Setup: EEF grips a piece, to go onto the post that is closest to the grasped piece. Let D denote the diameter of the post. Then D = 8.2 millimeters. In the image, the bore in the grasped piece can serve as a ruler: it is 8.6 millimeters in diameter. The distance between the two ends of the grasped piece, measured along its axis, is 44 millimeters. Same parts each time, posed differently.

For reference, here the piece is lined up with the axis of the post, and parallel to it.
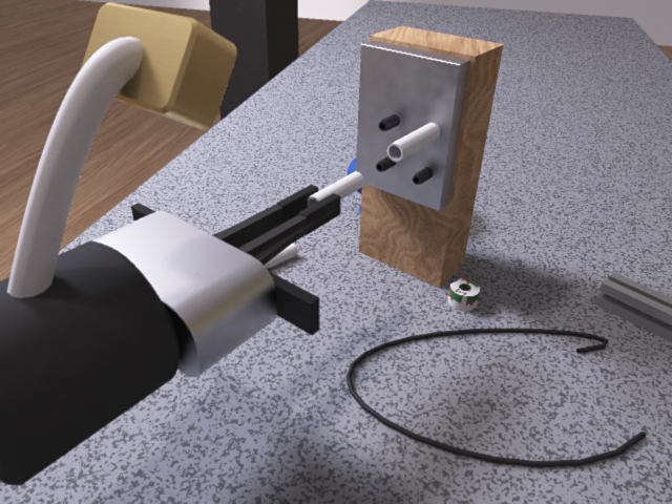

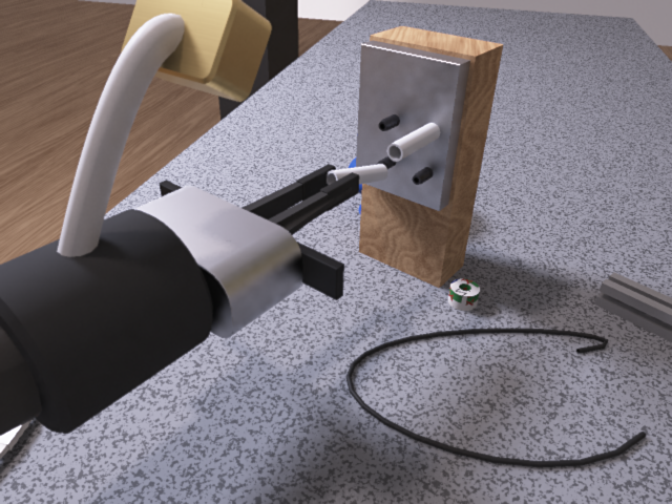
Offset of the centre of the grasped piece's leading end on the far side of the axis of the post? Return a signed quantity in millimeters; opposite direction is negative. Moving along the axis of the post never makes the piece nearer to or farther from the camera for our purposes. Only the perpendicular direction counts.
-2.8
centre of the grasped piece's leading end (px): (382, 172)
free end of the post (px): (379, 167)
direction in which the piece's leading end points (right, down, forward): [0.77, -0.19, 0.61]

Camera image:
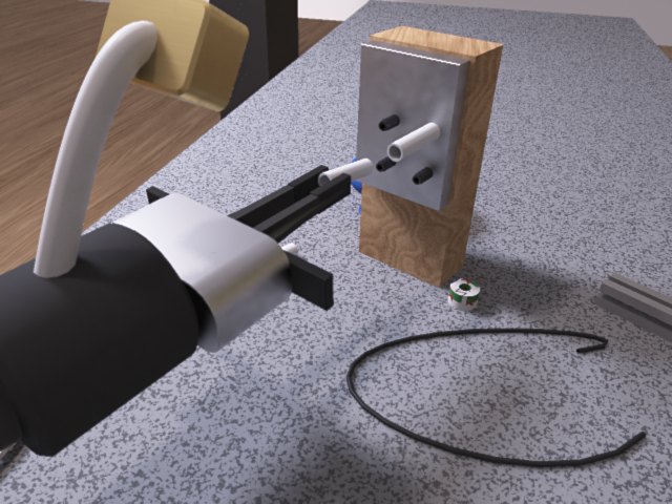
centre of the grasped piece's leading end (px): (366, 166)
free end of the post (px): (379, 167)
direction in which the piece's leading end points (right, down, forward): [0.62, -0.32, 0.72]

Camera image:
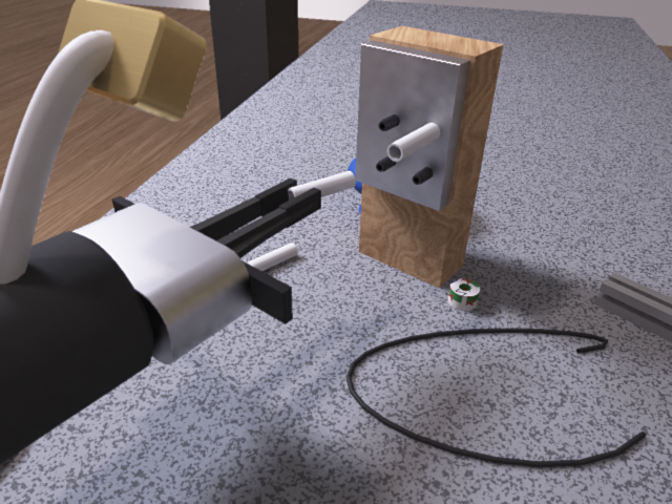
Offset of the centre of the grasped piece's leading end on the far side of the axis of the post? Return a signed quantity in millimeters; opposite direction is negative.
+0.9
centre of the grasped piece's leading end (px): (351, 179)
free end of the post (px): (379, 167)
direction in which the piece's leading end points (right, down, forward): [0.84, -0.31, 0.45]

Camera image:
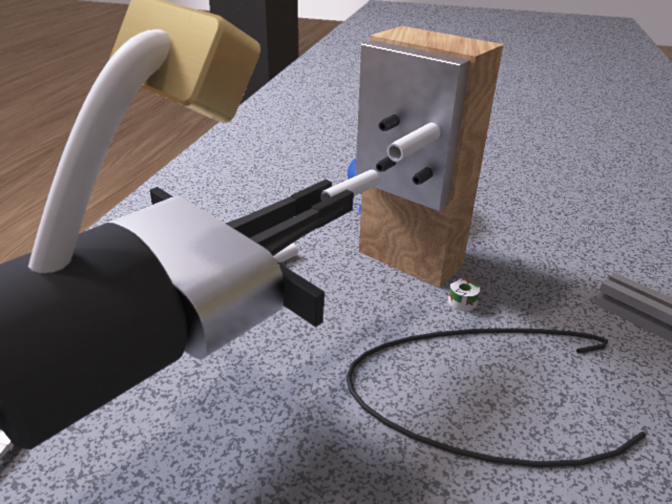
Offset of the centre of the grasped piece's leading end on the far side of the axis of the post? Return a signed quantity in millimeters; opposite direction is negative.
-2.8
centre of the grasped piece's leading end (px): (373, 177)
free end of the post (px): (379, 167)
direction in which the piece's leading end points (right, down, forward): [0.69, -0.38, 0.61]
